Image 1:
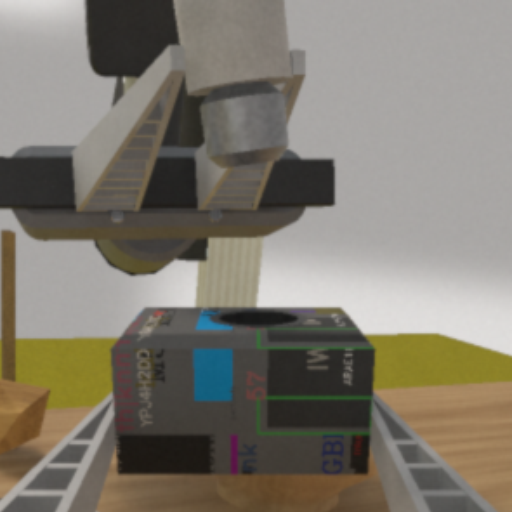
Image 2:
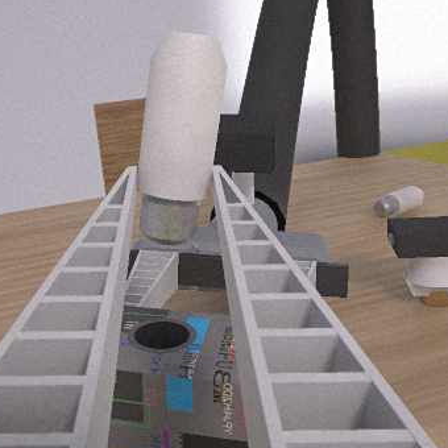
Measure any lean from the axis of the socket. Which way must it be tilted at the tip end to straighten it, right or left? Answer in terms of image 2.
right
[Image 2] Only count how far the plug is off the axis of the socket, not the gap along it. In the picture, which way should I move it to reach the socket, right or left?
left
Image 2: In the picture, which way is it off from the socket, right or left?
right
